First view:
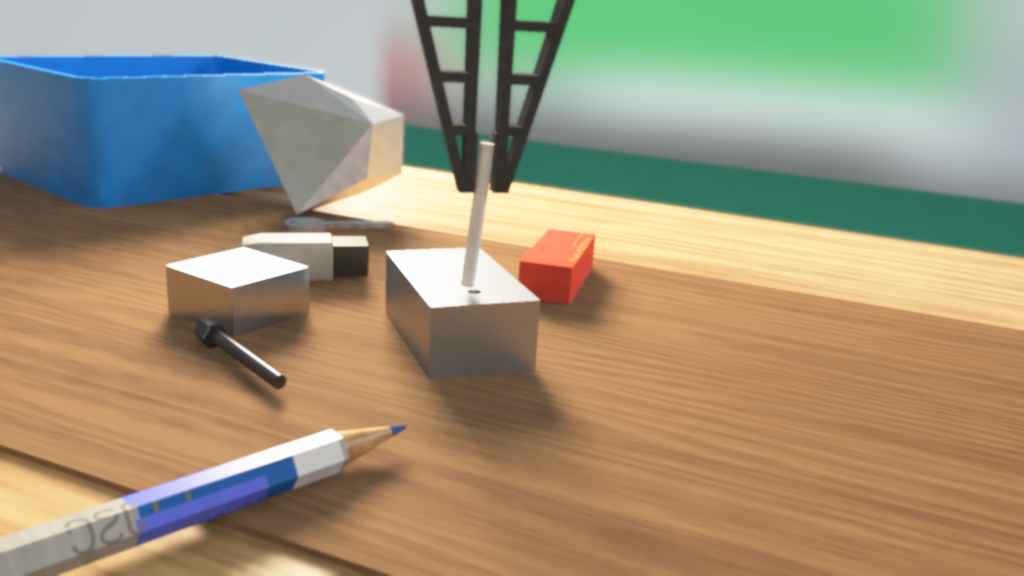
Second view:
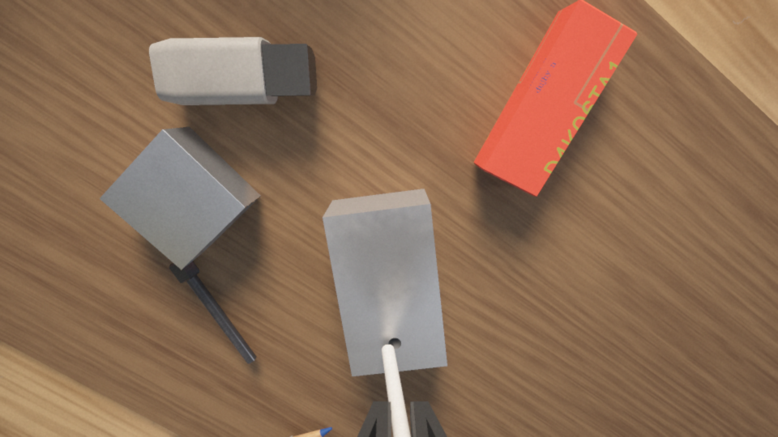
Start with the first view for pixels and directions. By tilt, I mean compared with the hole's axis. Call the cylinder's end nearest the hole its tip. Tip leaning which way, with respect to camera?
Toward the camera.
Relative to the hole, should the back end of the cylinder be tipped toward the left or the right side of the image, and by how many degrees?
Toward the left side, 5 degrees
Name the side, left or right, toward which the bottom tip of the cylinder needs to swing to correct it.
right
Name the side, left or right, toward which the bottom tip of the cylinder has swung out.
left
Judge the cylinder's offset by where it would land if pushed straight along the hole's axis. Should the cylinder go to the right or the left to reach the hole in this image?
The right
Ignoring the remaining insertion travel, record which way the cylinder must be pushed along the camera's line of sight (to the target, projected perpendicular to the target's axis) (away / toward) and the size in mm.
Away, 1.5 mm
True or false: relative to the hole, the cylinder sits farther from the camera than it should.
False
